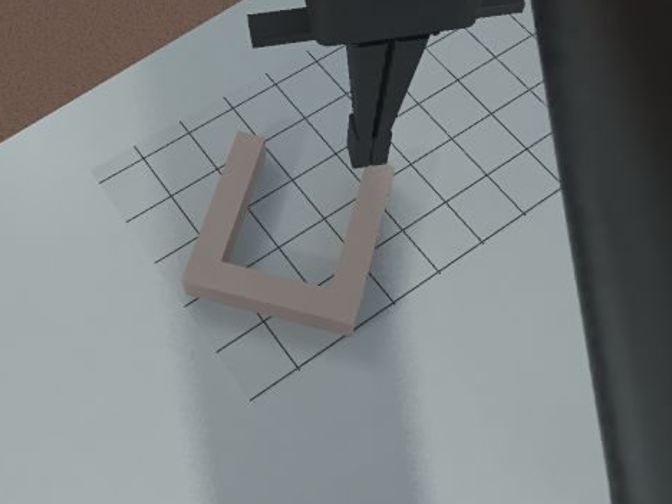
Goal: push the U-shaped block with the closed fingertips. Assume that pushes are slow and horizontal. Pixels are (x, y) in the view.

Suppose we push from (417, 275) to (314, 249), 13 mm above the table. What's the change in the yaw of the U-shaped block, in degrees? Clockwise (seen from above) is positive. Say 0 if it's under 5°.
0
